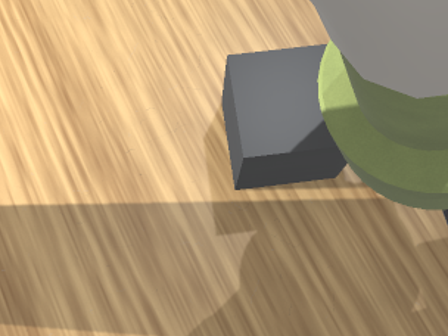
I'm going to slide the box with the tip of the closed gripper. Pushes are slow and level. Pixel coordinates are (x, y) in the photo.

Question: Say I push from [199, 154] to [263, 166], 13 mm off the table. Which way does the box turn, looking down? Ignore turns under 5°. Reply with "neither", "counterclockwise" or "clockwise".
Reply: counterclockwise
